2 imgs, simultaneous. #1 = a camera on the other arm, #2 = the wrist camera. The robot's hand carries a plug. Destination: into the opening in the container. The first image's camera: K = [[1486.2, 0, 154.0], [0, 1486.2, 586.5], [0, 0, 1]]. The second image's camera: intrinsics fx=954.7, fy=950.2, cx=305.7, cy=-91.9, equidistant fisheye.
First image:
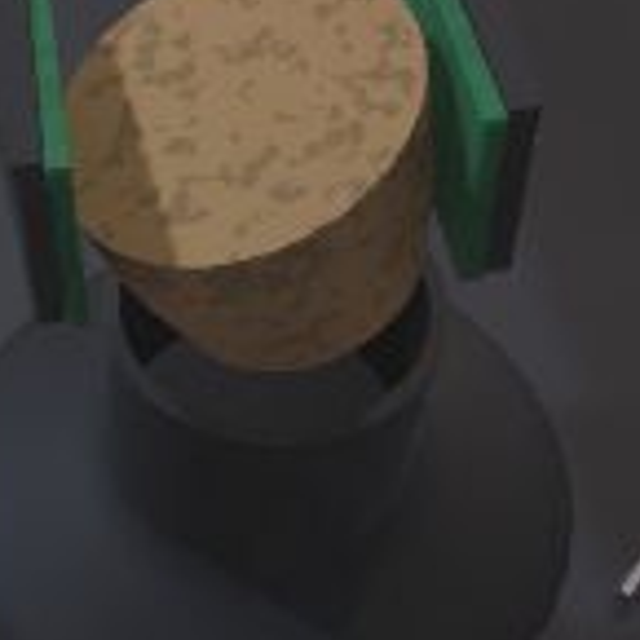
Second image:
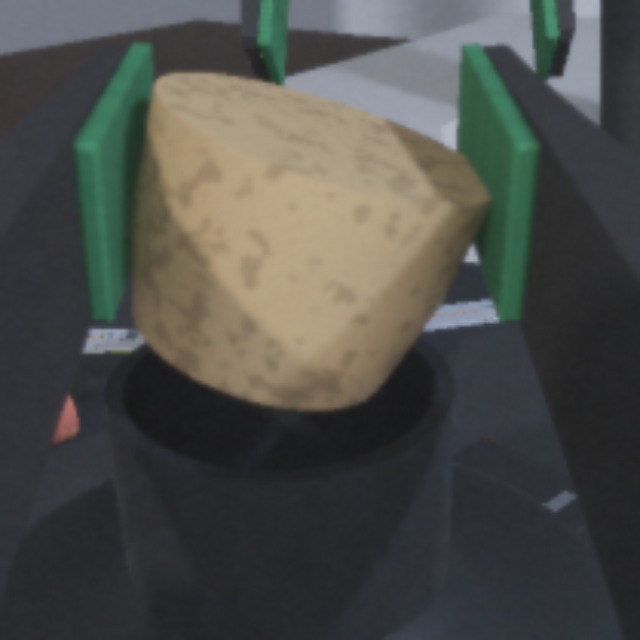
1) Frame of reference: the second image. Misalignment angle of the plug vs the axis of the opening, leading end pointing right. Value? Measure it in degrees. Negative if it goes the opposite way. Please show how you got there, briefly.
Leading end at (258, 337)
20 mm back along its center line: (316, 165)
If it were straight, that would be at (249, 157)
The difference has a component of 67.3 px right
At about 10.24 px/mm, that's 67.3 / 10.24 = 6.6 mm
Its top leans asin(6.6 / 20) = 19° that way, so its leading end points left
Answer: -19
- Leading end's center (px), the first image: (295, 258)
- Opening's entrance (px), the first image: (274, 301)
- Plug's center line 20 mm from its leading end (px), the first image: (241, 129)
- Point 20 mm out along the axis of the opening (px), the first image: (288, 163)
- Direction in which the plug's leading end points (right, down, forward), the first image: [0.32, 0.40, 0.86]
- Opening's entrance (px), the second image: (279, 383)
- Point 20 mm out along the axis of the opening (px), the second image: (270, 211)
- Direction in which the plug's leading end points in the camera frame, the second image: [-0.30, 0.95, 0.01]
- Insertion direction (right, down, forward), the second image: [0.03, 1.00, 0.03]
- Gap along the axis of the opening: 5.9 mm
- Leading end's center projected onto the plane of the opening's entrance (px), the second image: (261, 385)
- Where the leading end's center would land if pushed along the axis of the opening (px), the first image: (290, 296)

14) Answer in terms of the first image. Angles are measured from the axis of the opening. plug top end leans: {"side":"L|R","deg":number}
{"side":"L","deg":18}

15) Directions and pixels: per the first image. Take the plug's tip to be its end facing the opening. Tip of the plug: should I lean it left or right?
Left.
